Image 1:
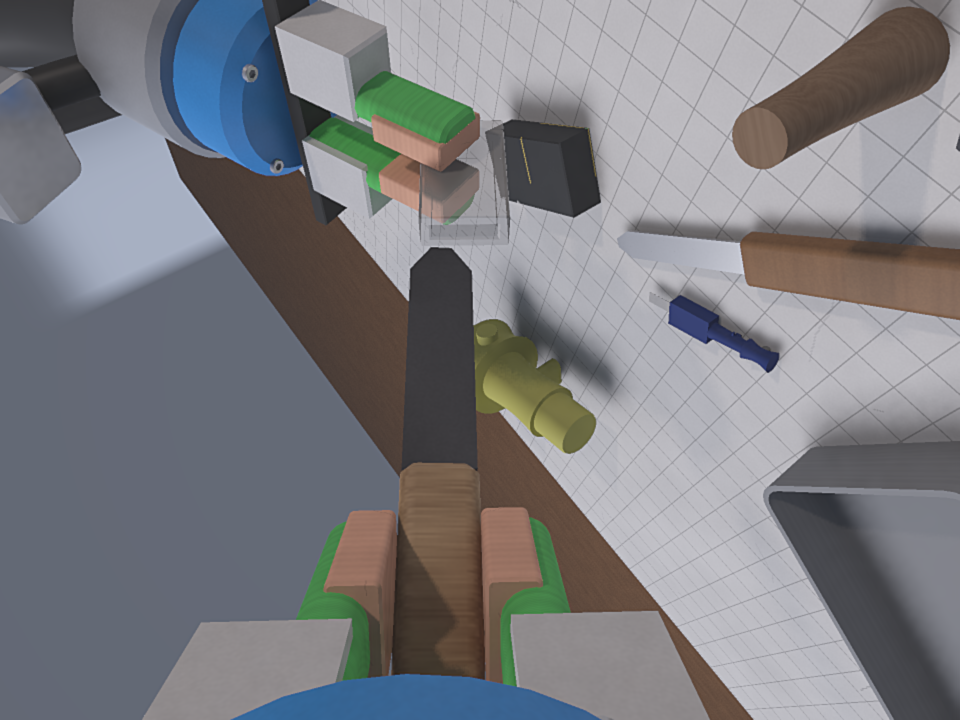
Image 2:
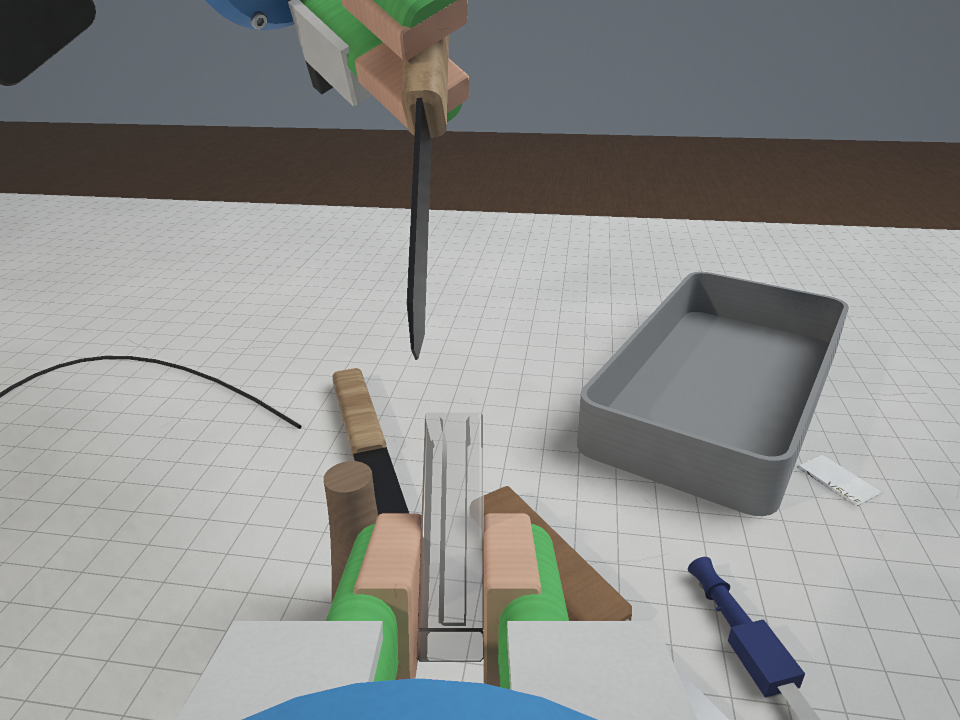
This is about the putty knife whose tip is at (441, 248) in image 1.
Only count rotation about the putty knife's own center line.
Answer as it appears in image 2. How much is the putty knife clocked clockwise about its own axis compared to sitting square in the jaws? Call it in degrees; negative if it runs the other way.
-5
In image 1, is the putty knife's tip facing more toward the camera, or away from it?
Away
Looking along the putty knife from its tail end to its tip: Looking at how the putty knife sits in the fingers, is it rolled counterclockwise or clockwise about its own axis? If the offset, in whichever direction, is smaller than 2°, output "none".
Clockwise
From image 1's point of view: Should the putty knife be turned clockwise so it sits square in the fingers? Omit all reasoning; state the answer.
No
